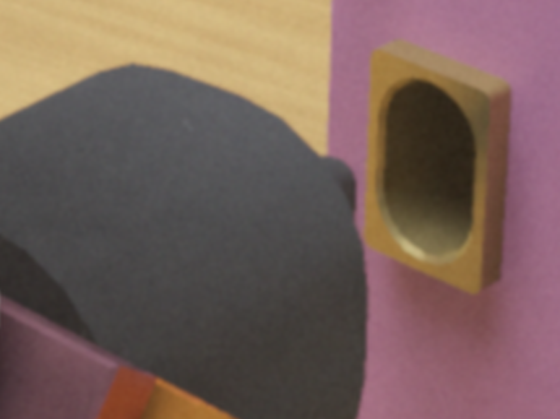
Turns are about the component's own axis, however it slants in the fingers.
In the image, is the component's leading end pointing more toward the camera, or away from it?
Away
